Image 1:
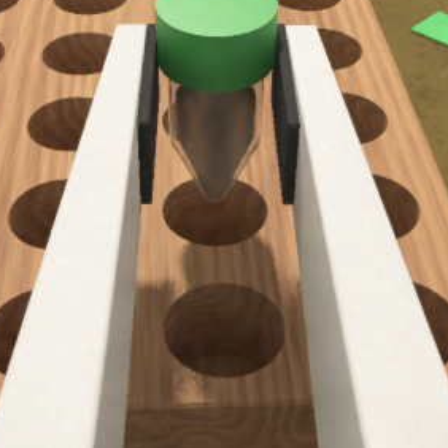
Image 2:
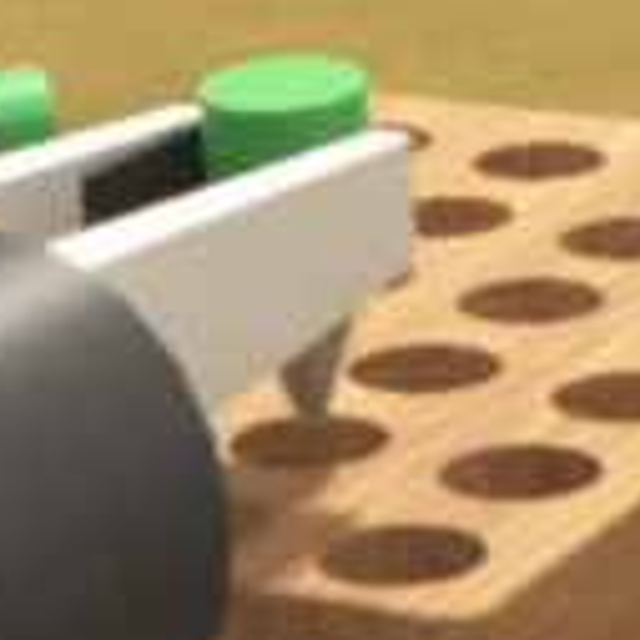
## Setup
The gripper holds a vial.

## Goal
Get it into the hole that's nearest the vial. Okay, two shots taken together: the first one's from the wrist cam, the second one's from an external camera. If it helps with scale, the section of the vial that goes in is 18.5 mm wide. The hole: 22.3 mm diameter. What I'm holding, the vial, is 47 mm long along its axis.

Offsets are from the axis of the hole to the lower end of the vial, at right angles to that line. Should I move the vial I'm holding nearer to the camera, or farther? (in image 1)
I should move it nearer.
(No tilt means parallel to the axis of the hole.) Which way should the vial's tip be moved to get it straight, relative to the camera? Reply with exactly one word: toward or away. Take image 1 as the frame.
toward
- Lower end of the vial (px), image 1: x=214, y=194
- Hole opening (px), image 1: x=214, y=209
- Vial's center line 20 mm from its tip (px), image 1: x=215, y=120
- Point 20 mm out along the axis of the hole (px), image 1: x=216, y=133
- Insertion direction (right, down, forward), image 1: [0.00, 0.84, 0.55]
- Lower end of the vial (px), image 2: x=312, y=417
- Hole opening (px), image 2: x=309, y=441
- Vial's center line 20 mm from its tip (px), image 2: x=300, y=278
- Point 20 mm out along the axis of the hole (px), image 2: x=301, y=300
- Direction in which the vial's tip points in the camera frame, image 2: [0.08, 0.93, 0.35]
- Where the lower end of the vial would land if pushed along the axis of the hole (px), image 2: x=313, y=438
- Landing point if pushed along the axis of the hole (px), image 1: x=214, y=205
